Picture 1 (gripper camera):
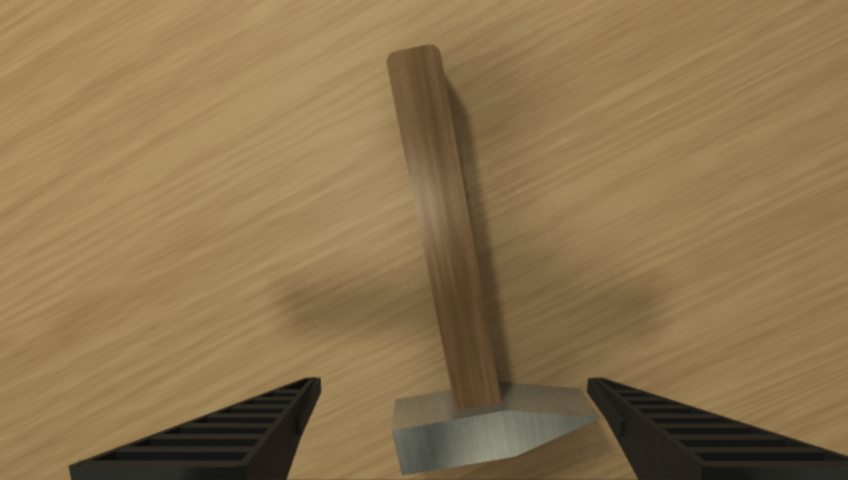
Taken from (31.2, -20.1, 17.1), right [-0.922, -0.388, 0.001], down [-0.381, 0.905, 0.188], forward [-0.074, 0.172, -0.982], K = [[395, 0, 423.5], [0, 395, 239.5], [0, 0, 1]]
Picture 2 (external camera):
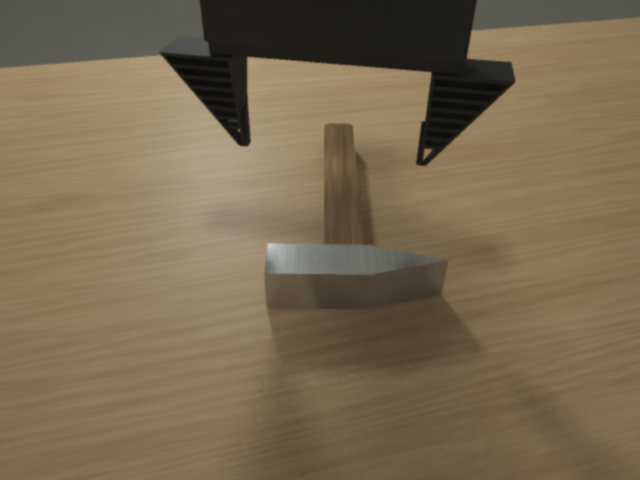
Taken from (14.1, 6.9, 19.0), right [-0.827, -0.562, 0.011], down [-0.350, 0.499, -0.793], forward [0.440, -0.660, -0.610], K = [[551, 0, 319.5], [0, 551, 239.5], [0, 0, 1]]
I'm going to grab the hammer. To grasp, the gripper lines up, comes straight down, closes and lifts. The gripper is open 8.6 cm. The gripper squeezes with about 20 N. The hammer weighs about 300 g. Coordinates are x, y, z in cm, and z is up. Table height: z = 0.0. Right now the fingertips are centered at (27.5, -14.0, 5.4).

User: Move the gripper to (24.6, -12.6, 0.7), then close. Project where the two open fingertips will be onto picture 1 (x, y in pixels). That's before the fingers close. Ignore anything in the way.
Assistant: (398, 377) and (588, 377)

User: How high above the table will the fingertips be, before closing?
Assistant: 0.7 cm

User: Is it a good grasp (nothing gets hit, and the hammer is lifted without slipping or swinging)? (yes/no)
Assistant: yes
